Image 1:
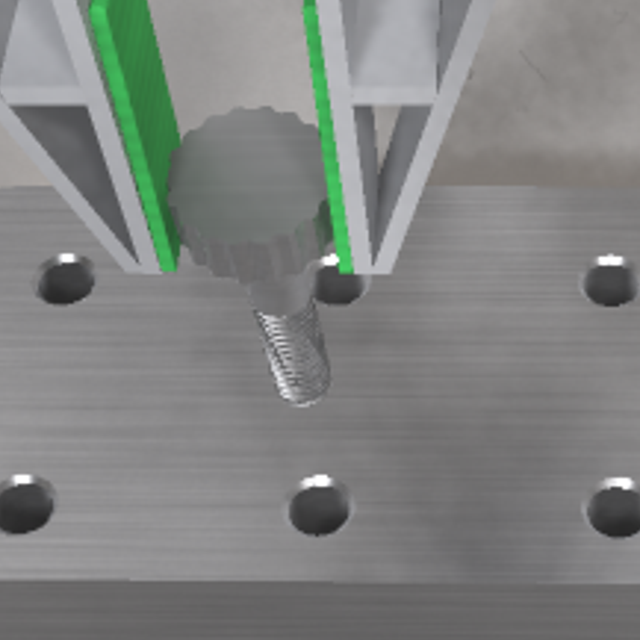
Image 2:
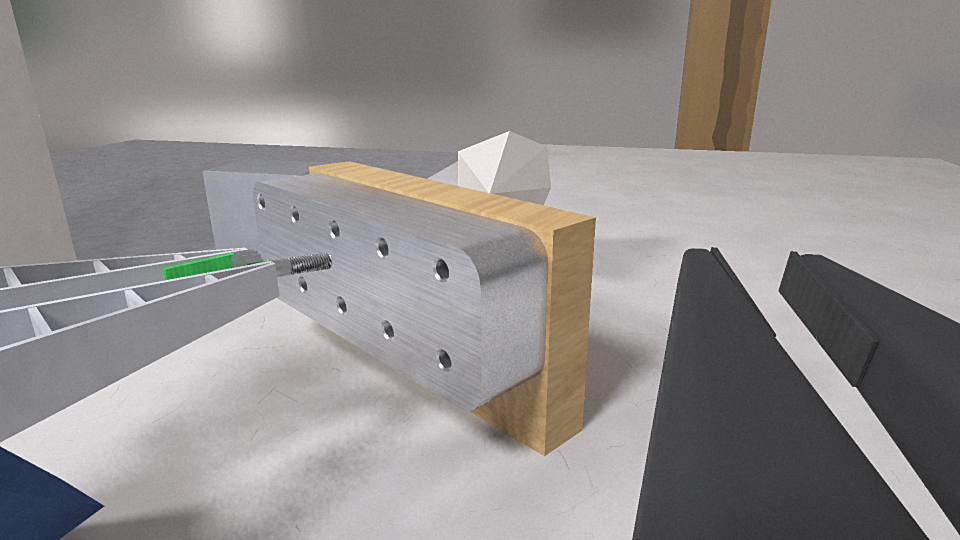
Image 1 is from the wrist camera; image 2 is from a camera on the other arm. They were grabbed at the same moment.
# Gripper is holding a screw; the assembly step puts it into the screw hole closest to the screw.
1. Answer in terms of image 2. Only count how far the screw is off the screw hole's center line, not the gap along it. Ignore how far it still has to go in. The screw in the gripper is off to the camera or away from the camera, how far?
Away from the camera, 0.9 mm.
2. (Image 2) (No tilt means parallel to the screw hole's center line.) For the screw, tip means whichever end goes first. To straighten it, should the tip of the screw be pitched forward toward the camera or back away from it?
The tip should be pitched forward toward the camera.
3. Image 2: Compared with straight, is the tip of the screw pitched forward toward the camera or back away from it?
The tip is pitched back away from the camera.
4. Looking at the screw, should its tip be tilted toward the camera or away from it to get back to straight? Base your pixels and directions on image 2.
toward
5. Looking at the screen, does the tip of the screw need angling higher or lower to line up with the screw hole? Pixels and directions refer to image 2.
Higher
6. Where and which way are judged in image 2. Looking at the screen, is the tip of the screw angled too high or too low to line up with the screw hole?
Too low
